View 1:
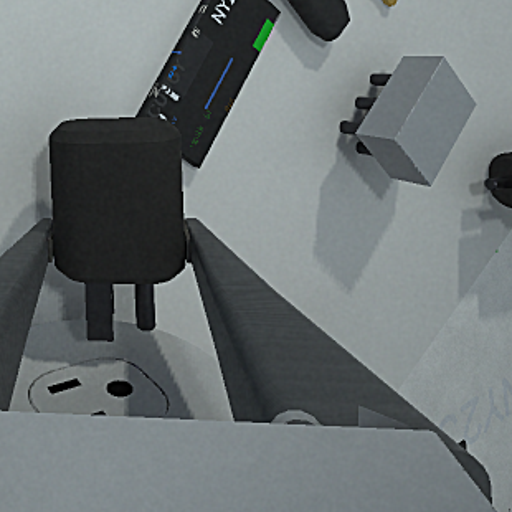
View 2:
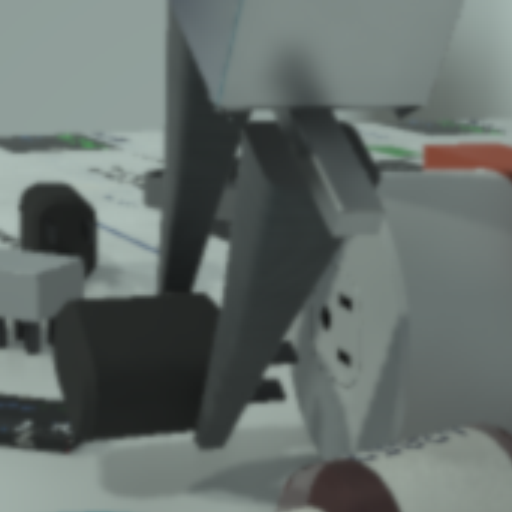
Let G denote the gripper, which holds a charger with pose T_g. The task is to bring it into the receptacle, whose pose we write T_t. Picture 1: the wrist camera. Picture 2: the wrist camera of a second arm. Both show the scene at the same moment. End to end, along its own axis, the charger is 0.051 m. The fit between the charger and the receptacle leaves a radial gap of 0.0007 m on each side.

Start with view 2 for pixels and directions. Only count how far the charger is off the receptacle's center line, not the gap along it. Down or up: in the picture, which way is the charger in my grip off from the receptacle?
down
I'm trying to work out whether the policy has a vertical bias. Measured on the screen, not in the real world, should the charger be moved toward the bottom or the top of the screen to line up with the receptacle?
Top
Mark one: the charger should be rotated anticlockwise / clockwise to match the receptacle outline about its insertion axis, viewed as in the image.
anticlockwise
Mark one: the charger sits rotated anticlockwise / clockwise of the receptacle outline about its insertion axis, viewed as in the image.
clockwise
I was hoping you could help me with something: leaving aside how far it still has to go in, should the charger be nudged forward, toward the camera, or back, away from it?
forward
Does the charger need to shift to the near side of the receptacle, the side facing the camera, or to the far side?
near
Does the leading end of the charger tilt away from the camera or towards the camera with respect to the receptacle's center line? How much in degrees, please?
Away, 1.3°
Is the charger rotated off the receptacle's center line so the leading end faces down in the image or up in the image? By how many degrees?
Down, 0.2°
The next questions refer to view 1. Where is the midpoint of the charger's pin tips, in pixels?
(122, 326)
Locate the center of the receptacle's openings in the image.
(97, 395)
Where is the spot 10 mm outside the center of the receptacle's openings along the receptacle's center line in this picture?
(95, 351)
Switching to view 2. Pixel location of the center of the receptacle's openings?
(335, 324)
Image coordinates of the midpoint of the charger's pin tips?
(282, 354)
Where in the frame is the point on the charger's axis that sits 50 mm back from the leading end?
(71, 370)
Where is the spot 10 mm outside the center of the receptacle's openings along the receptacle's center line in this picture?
(294, 327)
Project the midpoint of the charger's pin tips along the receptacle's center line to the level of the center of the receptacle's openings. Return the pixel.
(313, 352)
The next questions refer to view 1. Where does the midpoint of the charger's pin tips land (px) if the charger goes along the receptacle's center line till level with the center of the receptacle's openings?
(123, 358)
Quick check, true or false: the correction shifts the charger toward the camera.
True
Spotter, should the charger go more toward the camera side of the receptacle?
Yes
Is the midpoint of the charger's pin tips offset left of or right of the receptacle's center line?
Right
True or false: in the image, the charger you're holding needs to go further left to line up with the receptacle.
True
